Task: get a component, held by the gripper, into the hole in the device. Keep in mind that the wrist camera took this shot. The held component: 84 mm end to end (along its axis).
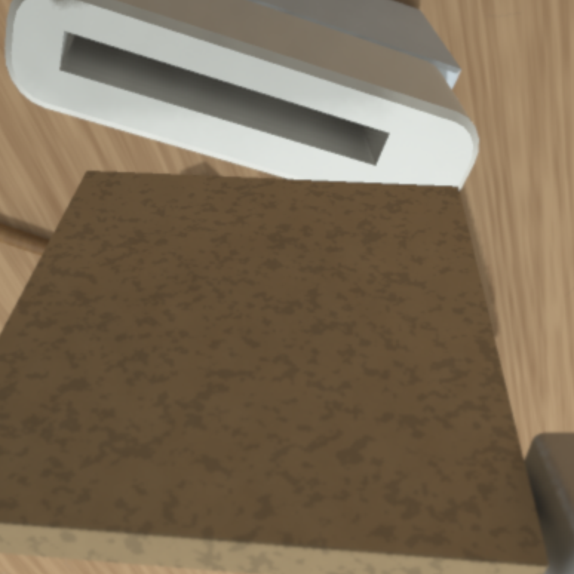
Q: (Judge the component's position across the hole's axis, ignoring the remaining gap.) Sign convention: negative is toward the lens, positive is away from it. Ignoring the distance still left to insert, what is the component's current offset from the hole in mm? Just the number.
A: 6.1

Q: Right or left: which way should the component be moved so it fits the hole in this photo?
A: left

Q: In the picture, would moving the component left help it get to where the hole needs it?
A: Yes

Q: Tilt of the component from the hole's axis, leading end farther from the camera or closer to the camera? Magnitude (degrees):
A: closer, 1 degree

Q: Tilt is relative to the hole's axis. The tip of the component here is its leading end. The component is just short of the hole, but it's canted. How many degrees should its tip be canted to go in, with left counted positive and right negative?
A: +6°

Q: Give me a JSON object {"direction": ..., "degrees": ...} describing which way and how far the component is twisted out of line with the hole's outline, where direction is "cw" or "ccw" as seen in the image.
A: {"direction": "ccw", "degrees": 16}

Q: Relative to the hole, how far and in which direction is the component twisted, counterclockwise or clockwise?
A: It's twisted 16° counterclockwise.

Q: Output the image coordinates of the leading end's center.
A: (268, 192)

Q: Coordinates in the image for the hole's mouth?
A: (229, 102)

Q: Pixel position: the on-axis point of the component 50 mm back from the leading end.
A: (244, 360)

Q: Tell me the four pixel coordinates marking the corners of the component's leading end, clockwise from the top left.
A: (86, 169), (458, 185), (451, 215), (91, 199)

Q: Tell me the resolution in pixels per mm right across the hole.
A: 4.9

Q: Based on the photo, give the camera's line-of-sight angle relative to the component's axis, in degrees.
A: 25 degrees

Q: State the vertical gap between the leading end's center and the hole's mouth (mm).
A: 29.3 mm

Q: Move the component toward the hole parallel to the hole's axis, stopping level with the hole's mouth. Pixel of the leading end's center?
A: (262, 130)

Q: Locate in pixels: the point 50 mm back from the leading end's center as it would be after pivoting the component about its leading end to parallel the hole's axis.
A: (284, 355)

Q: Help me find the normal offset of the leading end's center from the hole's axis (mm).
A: 8.8 mm
